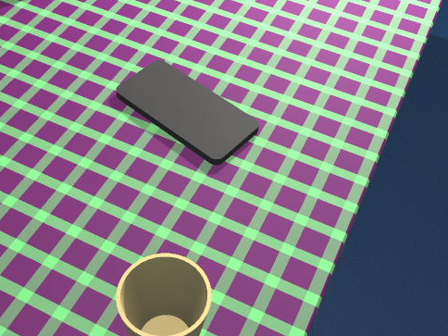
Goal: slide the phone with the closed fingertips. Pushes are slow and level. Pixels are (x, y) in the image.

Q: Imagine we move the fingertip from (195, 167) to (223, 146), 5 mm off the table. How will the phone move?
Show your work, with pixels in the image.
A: In the image, it goes mostly right.
The center of mass is at (186, 109).
The push's line passes below the center of mass.
Pushing right, below the center of mass, turns it counterclockwise.
Answer: It slides, and turns counterclockwise by about 15° (seen from above).
